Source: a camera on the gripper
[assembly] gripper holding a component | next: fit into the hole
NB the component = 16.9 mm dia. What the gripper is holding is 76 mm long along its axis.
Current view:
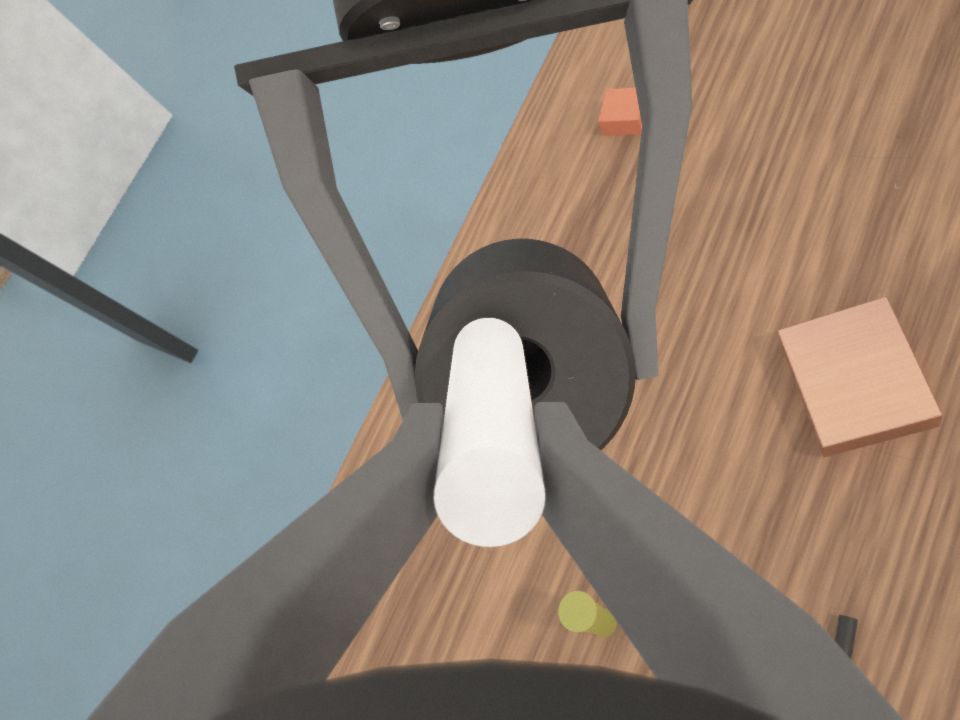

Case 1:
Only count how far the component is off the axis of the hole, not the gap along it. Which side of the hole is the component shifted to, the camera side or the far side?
The camera side, 7 mm.
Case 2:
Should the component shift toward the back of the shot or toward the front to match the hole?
Toward the back
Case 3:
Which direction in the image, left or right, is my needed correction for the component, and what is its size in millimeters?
Right, 7 mm
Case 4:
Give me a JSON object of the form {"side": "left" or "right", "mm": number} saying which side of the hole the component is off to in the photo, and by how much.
{"side": "left", "mm": 7}
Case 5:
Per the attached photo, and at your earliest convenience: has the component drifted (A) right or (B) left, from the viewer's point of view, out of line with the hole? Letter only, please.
B
